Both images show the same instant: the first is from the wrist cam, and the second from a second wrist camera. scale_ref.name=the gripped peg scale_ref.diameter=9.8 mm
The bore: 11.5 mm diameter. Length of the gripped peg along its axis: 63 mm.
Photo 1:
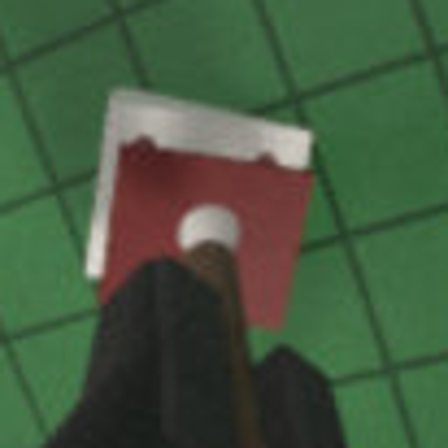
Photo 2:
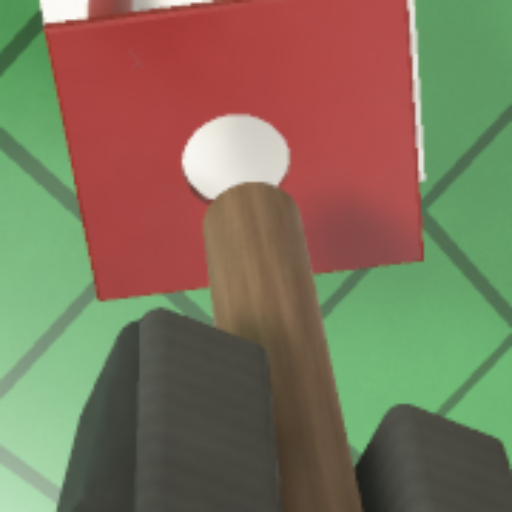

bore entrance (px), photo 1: (210, 234)
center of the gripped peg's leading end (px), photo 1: (208, 266)
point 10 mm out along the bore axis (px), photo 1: (214, 252)
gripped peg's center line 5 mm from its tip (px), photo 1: (209, 276)
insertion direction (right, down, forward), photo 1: [-0.03, -0.45, 0.89]
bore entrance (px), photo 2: (236, 164)
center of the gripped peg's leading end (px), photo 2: (252, 226)
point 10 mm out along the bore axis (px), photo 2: (240, 210)
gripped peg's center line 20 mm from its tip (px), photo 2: (269, 332)
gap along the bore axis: 14.9 mm
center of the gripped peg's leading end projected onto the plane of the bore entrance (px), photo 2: (246, 155)
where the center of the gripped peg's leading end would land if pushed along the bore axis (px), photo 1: (203, 238)
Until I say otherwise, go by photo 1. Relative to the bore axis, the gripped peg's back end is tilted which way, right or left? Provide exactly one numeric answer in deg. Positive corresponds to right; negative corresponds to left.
-2
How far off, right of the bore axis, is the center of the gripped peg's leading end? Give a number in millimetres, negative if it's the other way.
-1.4
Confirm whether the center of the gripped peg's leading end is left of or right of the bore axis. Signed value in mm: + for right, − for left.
-1.4
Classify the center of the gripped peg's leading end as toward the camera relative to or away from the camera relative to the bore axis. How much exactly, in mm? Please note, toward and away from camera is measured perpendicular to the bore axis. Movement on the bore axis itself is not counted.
0.4 mm away
